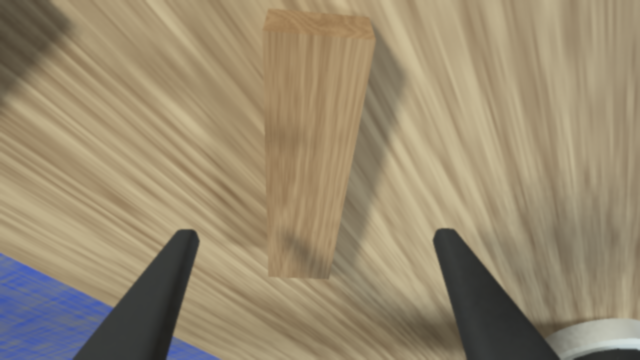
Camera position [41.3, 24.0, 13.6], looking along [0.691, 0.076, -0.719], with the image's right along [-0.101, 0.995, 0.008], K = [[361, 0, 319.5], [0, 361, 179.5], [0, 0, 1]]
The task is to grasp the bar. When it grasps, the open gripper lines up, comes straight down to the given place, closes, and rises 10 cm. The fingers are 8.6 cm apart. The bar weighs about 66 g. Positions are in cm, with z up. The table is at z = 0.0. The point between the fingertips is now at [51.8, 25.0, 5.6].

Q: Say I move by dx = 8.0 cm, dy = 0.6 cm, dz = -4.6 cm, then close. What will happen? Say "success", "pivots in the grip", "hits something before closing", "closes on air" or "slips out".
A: success
